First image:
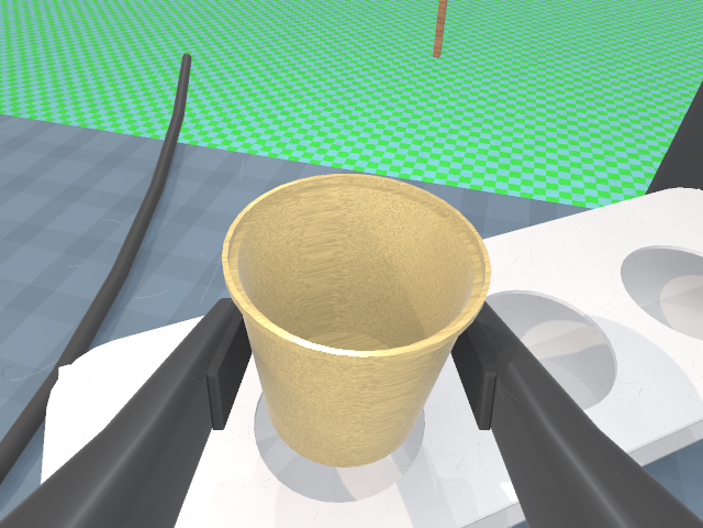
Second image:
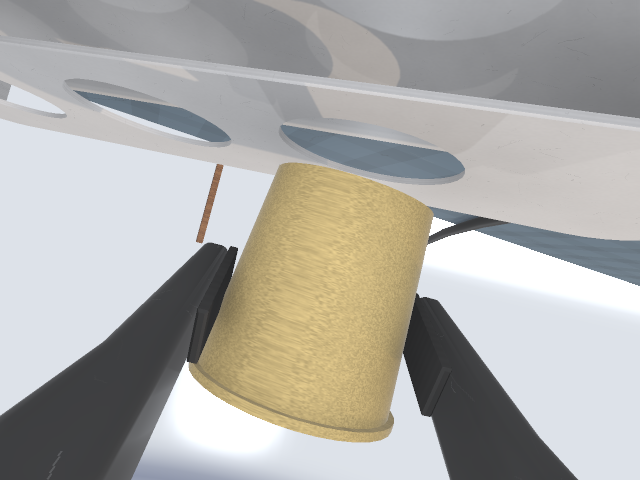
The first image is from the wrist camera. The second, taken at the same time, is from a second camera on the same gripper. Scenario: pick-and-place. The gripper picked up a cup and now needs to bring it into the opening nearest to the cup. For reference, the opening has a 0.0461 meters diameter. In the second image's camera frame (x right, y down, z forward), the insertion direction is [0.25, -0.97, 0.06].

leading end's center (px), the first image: (343, 391)
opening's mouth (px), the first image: (339, 413)
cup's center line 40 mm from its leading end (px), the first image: (354, 283)
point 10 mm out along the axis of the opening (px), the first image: (339, 393)
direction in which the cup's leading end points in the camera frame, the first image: [-0.07, 0.72, 0.69]
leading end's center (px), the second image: (354, 193)
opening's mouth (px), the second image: (369, 156)
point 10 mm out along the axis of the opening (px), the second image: (359, 195)
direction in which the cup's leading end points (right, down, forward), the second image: [0.31, -0.95, 0.06]
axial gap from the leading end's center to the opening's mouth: 10 mm
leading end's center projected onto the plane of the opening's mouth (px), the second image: (364, 155)
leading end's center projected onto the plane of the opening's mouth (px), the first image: (343, 411)
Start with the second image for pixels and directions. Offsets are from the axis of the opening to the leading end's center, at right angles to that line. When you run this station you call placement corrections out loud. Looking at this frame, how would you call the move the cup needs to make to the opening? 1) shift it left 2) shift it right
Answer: 2
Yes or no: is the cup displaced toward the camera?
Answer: No
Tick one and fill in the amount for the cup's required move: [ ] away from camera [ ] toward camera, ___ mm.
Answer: Toward camera, 1 mm
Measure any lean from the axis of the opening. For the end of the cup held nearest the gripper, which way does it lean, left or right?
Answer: left
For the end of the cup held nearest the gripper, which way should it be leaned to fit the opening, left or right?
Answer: right
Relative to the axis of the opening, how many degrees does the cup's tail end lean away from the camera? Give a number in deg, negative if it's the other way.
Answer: -1
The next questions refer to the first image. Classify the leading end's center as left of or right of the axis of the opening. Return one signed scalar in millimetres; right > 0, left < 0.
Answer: +1
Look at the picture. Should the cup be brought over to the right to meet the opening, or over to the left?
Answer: left
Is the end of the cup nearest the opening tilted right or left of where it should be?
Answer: left
